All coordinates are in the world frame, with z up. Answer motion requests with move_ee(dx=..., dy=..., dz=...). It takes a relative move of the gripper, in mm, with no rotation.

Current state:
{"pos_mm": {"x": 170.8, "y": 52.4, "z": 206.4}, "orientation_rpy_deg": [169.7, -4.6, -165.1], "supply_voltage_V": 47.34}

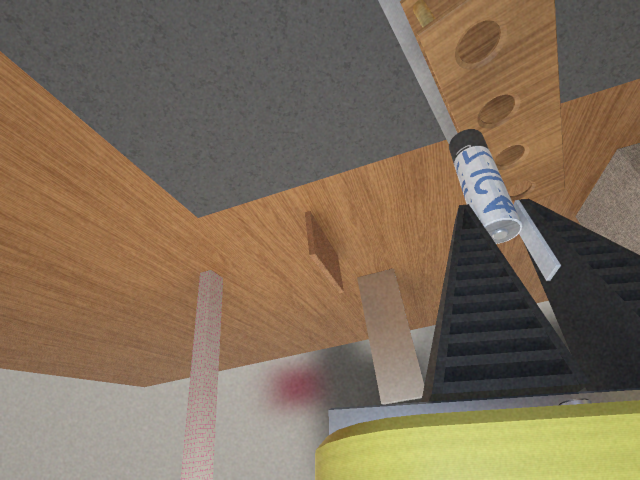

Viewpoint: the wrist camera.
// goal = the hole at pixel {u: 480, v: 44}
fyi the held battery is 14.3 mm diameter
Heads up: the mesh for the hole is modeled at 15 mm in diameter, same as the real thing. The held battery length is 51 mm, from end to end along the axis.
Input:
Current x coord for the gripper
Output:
170.8 mm
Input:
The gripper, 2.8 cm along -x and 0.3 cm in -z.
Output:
move_ee(dx=-28.0, dy=0.0, dz=-3.0)
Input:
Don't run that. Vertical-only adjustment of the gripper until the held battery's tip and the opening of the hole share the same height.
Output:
move_ee(dx=0.0, dy=0.0, dz=-13.1)
